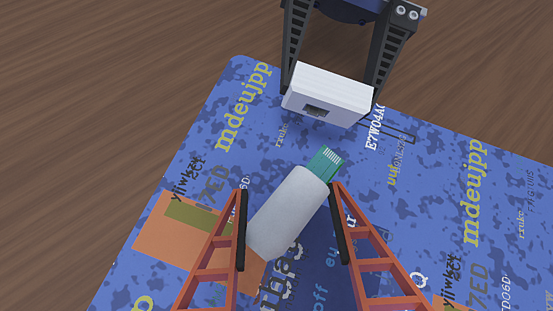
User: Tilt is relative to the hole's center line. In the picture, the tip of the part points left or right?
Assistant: right
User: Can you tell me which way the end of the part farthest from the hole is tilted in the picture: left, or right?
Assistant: Left
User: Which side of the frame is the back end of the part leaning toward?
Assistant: Left
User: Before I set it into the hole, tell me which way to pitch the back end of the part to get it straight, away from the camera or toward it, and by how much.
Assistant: Away from the camera by 6°
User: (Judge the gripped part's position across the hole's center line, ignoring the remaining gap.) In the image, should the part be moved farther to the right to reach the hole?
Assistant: No
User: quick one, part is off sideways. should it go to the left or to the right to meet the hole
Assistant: to the left
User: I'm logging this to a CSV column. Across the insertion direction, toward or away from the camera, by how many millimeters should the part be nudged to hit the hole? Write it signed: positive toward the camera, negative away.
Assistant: -16.4
